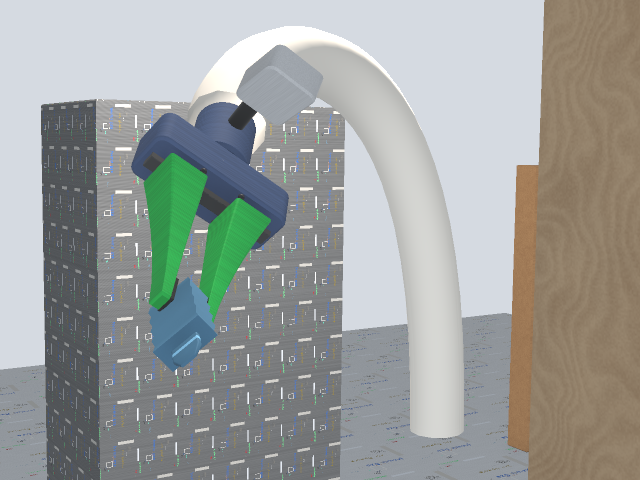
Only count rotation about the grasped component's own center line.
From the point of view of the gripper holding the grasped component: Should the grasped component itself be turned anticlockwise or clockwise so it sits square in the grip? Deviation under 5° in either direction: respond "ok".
clockwise
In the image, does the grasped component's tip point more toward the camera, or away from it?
toward
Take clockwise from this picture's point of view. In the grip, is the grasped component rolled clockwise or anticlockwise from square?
clockwise
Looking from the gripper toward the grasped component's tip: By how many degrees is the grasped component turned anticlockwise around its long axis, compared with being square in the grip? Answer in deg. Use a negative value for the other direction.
13
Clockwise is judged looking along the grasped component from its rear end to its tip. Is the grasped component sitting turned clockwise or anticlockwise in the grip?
anticlockwise
